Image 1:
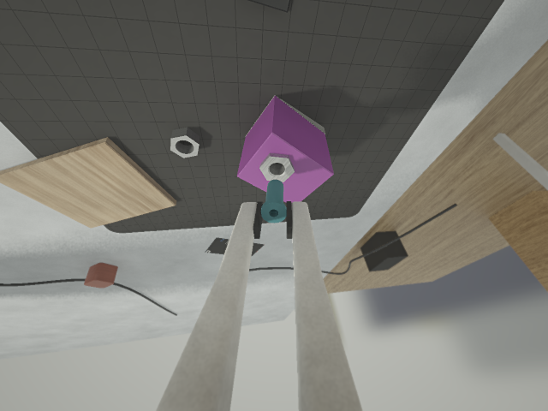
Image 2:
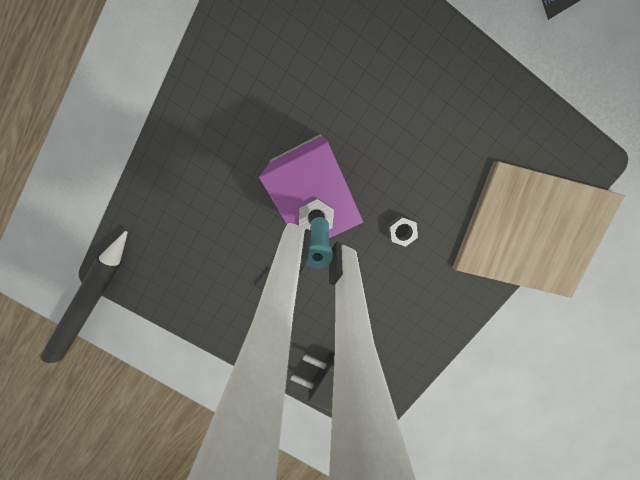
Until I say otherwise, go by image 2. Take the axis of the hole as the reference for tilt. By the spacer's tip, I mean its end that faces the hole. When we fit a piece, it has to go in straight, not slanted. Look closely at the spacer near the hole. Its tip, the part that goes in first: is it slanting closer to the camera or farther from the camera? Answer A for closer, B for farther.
A
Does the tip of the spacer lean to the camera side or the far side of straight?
It leans to the camera side, by 10°.
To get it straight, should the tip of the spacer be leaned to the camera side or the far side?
Lean it 10° to the far side.
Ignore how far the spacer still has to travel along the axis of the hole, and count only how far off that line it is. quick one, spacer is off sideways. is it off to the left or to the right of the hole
to the right
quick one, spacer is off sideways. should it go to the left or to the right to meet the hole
to the left
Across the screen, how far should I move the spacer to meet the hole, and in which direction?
1.2 mm to the left
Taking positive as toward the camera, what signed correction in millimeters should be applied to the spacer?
-0.8 mm
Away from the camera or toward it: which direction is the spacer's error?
Toward the camera.
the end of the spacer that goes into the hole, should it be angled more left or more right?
left
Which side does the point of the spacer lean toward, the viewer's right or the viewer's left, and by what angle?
The viewer's right, 7°
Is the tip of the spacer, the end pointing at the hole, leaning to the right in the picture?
Yes
